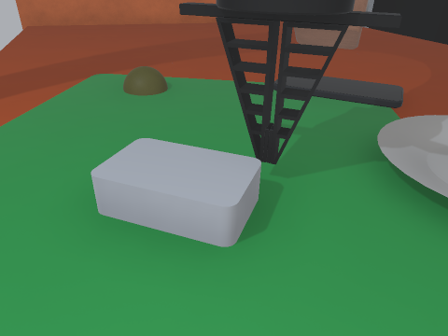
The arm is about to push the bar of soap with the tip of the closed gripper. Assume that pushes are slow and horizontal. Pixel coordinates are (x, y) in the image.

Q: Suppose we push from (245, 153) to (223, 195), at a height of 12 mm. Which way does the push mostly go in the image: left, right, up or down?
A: down

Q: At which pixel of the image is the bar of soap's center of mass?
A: (180, 185)

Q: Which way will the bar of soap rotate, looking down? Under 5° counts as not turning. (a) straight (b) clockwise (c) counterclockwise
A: b
